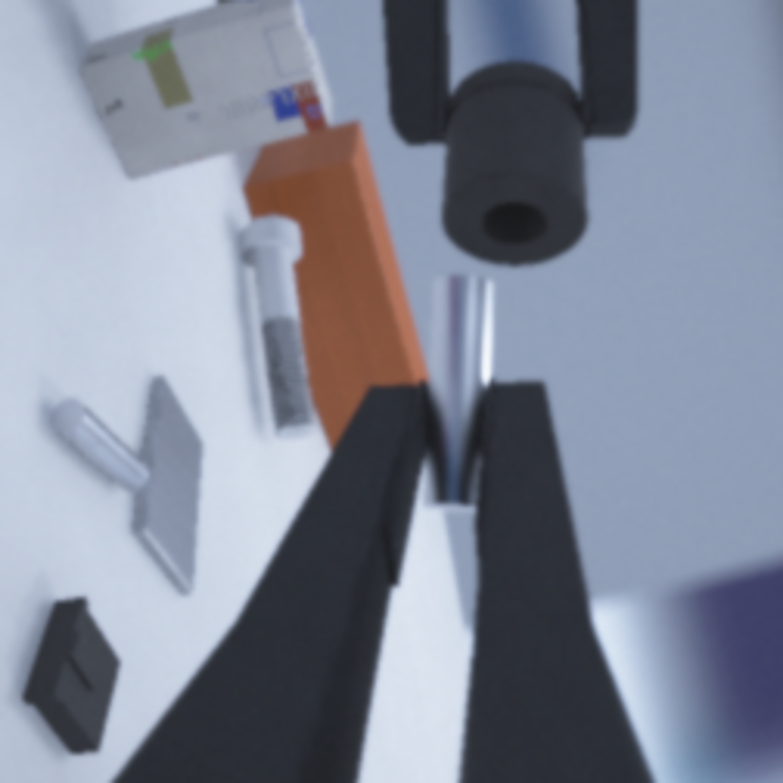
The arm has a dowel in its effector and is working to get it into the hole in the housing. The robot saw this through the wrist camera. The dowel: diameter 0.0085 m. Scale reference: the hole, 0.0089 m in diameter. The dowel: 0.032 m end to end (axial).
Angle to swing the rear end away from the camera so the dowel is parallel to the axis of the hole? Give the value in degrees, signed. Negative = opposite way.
-18
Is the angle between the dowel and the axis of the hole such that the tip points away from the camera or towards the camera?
Towards
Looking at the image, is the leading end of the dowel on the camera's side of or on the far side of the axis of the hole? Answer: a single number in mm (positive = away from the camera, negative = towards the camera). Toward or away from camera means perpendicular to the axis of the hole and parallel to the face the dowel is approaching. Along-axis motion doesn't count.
11.1
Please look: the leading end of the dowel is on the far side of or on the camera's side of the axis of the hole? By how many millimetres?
Far side, 11.1 mm
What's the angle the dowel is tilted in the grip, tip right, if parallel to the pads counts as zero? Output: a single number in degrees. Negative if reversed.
3
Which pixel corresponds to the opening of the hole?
x=514, y=223
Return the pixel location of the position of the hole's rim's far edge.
x=513, y=244
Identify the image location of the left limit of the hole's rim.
x=481, y=222
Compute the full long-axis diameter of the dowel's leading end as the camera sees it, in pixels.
59 px
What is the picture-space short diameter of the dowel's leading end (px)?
19 px
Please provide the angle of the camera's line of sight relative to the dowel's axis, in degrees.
72 degrees
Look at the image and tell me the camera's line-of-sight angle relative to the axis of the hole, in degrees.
50 degrees
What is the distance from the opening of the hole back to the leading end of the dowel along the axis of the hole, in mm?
2.3 mm
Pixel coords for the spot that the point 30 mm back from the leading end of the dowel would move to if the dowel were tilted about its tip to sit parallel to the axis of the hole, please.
x=455, y=476
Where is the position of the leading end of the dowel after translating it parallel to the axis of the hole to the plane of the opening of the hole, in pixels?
x=463, y=271
